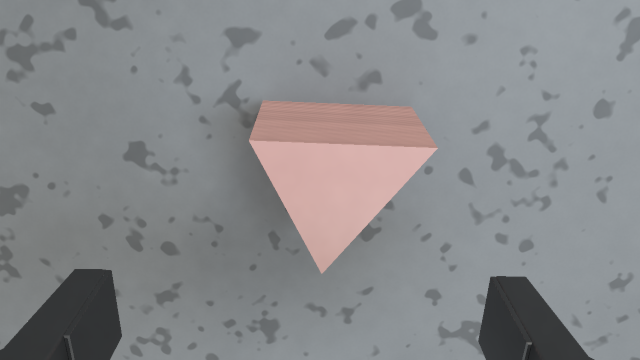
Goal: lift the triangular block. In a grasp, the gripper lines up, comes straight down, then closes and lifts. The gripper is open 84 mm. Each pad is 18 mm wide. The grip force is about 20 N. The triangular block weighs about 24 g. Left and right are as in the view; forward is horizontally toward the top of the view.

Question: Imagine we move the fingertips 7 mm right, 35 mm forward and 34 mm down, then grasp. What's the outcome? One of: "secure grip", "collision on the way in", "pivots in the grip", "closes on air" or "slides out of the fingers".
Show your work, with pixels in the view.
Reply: Open fingertips: [166, 113] and [486, 120]
Their height above the table: 15 mm
Way in: clear.
The fingers overlap it by 20 mm from their tips.
Width at the pads: 42 mm
Once gripped, the pads press on it head-on.
Weight: about 24 g
Center of mass: [333, 163], 10 mm horizontally from the middle of where it's gripped
The pads can hold that.
Answer: secure grip
